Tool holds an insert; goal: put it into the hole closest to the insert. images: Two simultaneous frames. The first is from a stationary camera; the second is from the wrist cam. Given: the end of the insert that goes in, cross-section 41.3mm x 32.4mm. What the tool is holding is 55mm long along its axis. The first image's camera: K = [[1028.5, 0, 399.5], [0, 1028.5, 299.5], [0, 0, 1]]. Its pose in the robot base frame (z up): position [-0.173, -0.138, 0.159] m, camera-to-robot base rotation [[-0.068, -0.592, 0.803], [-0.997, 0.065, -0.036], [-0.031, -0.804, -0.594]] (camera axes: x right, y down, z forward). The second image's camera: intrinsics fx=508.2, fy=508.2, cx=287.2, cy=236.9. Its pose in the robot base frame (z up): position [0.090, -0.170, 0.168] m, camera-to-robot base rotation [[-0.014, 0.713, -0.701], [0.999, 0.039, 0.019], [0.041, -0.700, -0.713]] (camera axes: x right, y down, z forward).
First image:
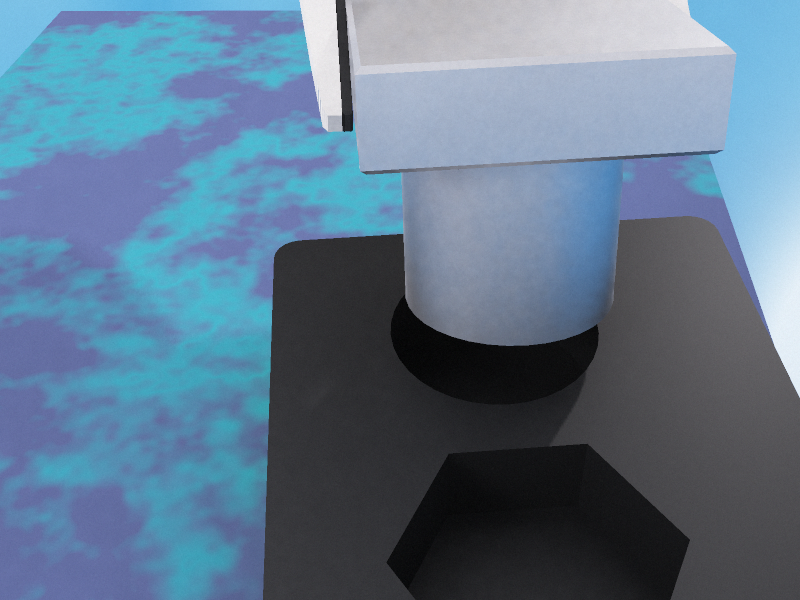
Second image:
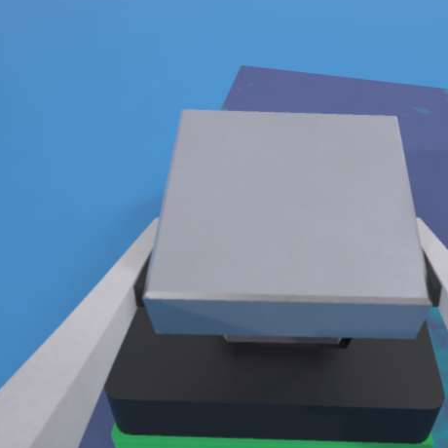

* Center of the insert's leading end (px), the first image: (508,291)
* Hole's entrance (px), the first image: (493,327)
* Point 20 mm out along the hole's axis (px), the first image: (497,251)
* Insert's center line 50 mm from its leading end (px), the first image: (513,42)
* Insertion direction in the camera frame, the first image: [0.02, 0.74, 0.67]
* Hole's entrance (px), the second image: (291,317)
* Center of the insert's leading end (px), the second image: (283,308)
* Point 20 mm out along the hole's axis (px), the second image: (294,274)
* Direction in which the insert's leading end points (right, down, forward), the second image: [-0.03, 0.60, 0.80]
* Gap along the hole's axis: 7 mm
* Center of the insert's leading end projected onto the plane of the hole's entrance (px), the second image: (282,323)
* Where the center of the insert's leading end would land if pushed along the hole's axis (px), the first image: (506,317)

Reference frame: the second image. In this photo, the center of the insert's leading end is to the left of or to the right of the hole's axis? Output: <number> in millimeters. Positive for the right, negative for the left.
-3

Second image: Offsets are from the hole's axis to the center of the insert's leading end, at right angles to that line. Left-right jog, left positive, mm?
-3 mm

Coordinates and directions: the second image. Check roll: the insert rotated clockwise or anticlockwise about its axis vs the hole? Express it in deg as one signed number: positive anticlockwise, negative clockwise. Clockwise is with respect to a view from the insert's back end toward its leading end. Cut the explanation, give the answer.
0.7

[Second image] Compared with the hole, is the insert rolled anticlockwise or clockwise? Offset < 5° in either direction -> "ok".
ok

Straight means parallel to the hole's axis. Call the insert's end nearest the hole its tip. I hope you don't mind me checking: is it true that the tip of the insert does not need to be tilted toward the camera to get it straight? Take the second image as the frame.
No

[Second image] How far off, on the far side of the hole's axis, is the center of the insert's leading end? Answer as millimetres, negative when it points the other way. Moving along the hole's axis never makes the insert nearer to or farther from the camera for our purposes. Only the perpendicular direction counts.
-3

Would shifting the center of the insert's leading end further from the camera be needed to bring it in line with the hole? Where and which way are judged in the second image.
Yes
